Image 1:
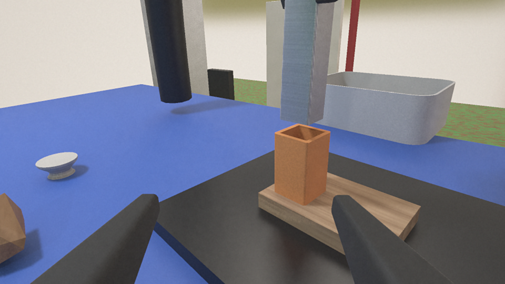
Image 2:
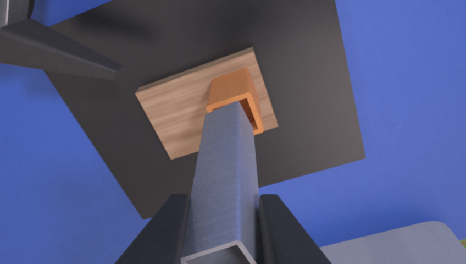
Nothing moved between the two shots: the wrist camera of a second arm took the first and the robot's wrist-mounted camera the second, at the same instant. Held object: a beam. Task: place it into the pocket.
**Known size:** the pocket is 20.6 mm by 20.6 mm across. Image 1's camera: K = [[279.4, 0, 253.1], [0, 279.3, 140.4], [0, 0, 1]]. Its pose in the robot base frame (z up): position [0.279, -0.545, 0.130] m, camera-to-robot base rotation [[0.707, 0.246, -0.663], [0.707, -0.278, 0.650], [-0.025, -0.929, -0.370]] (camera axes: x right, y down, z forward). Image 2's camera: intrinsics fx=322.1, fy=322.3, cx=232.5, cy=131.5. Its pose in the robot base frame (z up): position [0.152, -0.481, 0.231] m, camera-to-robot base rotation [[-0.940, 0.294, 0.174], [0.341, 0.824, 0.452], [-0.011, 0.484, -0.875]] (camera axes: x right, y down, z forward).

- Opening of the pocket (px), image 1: (302, 132)
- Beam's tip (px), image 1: (301, 118)
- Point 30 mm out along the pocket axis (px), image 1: (304, 85)
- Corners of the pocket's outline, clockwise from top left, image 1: (279, 132), (299, 125), (325, 131), (306, 140)
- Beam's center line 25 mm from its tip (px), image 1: (304, 77)
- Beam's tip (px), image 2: (229, 122)
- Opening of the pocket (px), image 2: (235, 119)
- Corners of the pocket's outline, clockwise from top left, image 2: (211, 109), (246, 97), (258, 129), (224, 139)
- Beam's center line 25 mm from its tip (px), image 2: (228, 148)
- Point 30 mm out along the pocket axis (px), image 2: (235, 147)
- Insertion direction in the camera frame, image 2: [0.01, -0.48, 0.87]
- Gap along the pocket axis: 10.5 mm
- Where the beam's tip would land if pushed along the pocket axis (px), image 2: (229, 113)
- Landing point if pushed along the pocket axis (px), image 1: (300, 134)

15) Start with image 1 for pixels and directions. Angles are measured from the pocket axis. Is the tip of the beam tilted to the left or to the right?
The tip is tilted to the left.

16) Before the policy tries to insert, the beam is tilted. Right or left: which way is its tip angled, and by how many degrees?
Left, 2 degrees

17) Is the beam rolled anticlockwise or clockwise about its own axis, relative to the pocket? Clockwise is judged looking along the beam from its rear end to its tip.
Anticlockwise

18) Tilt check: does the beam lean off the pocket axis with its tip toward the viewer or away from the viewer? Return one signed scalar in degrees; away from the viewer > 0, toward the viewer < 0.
-1

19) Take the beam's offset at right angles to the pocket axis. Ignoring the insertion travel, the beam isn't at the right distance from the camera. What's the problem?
It's too close to the camera.

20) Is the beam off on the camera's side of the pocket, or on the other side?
the camera's side

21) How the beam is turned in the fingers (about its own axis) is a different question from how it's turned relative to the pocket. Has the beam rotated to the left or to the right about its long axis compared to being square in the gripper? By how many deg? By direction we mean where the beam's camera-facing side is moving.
27° right

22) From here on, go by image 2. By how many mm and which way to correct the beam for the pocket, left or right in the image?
3.3 mm right

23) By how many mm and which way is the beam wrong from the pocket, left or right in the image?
3.3 mm left
